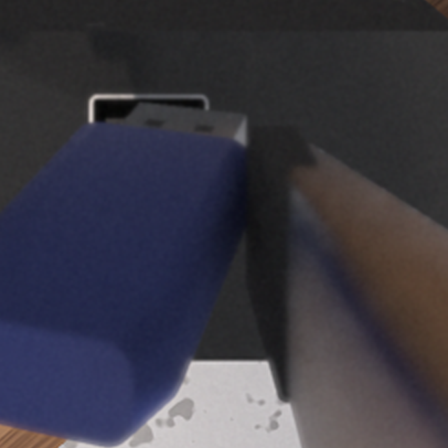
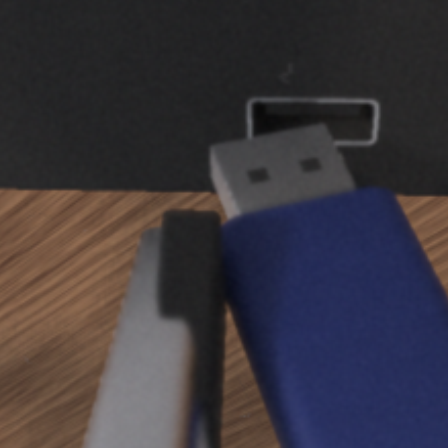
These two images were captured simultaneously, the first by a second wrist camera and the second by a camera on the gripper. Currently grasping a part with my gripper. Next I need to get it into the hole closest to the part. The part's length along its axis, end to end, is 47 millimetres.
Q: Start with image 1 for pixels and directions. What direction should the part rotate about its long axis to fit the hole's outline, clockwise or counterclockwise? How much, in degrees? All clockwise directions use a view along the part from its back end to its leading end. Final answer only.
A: 0°

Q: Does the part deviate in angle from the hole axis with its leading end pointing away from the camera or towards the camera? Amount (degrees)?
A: away, 3°

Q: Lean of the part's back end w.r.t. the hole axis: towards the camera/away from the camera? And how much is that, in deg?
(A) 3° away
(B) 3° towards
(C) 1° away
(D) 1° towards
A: B

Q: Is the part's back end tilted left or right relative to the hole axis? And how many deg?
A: left, 18°

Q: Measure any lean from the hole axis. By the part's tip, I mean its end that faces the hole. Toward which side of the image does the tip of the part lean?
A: Right

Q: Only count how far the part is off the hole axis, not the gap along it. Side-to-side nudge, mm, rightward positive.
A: -5 mm

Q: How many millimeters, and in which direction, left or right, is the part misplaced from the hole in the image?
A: 5 mm, right
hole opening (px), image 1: (148, 119)
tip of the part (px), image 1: (191, 127)
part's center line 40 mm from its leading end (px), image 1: (61, 324)
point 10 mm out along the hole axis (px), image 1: (152, 155)
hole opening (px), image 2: (312, 121)
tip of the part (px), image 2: (267, 149)
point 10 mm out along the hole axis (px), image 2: (313, 189)
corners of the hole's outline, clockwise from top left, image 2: (250, 100), (376, 102), (372, 142), (251, 139)
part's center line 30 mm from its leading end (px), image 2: (367, 375)
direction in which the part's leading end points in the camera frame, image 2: [-0.31, -0.77, 0.55]
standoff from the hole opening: 4 mm
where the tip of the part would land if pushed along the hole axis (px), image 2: (268, 124)
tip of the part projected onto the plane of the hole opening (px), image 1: (189, 114)
